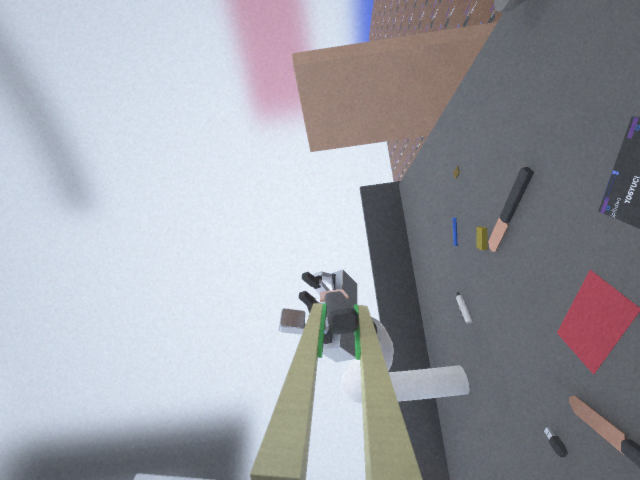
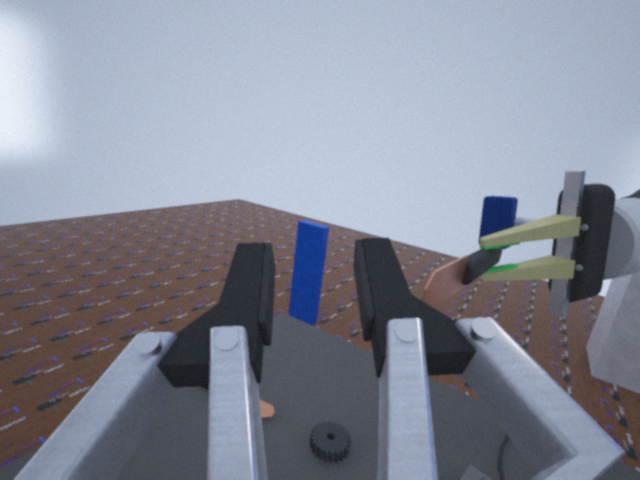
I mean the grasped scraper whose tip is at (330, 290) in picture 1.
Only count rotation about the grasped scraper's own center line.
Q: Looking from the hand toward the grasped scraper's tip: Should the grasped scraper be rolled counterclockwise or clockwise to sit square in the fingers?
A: Clockwise
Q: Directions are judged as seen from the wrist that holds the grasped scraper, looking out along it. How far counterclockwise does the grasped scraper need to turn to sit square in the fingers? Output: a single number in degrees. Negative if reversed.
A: -9
